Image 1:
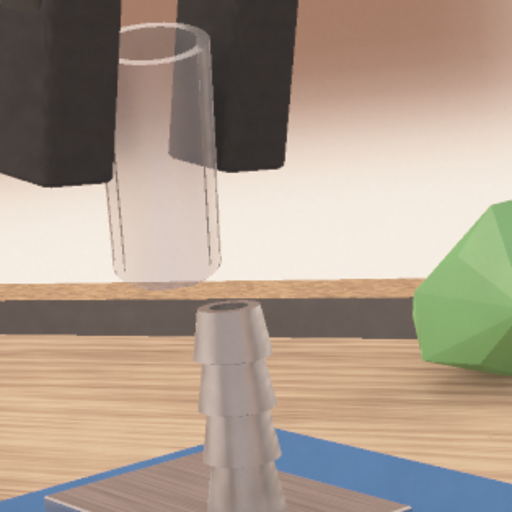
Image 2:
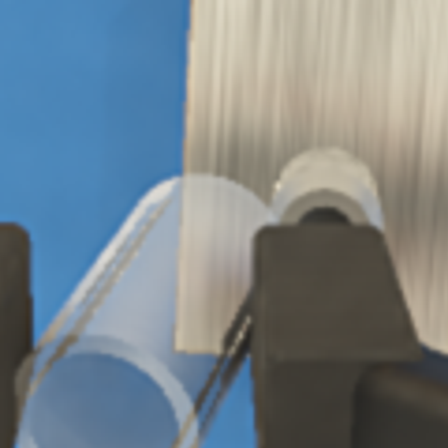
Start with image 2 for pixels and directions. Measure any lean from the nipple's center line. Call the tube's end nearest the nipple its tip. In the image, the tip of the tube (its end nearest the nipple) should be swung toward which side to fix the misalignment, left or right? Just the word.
left
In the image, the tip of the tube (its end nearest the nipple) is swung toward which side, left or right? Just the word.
right
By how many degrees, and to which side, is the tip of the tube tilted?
11° to the right
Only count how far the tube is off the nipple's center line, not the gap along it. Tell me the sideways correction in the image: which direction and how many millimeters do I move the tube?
Right, 10 mm
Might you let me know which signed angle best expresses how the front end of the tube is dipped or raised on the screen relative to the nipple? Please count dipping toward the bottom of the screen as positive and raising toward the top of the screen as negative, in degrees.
-16°
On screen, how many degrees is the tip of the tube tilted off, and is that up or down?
16°, up
